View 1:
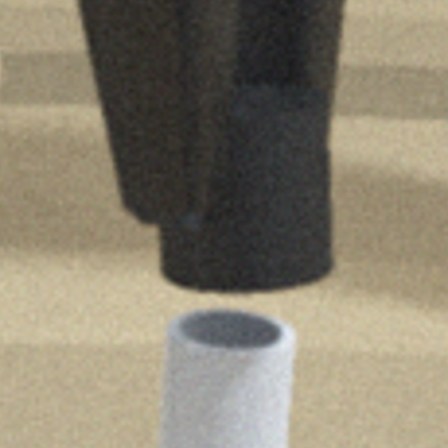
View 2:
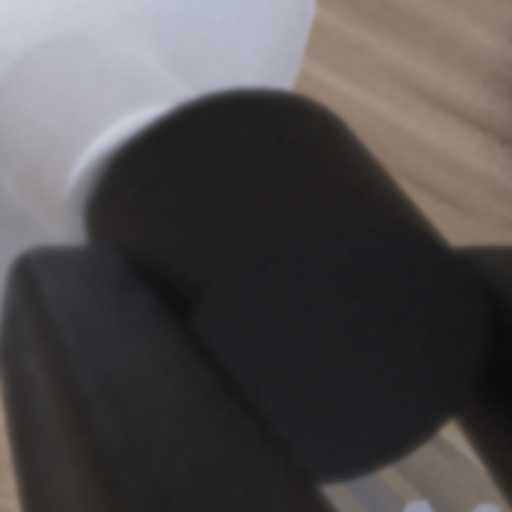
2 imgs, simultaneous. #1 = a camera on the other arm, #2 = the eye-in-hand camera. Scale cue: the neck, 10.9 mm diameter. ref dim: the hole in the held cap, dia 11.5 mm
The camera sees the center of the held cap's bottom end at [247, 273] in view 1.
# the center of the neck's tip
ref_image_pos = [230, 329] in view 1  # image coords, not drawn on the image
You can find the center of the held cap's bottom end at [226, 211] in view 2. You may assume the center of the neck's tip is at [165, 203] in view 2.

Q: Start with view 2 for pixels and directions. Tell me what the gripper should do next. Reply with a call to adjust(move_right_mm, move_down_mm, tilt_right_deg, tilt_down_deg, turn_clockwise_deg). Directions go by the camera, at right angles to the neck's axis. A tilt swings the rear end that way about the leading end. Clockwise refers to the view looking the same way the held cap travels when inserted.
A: adjust(-0.8, 1.5, 2, -8, 0)
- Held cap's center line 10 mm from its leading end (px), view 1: [242, 156]
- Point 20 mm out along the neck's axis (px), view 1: [247, 103]
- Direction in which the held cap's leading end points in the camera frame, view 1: [0.07, 0.97, 0.25]
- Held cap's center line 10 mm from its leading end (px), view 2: [295, 308]
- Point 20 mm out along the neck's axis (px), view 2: [325, 345]
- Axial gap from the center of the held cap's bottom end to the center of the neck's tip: 5.7 mm
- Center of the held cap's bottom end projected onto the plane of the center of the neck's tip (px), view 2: [184, 176]
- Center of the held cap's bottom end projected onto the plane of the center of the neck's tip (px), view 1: [242, 336]
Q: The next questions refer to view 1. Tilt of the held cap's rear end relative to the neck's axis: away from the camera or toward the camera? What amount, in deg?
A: 5° away
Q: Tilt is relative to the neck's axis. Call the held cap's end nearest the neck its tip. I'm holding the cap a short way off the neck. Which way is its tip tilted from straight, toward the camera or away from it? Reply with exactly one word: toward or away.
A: toward
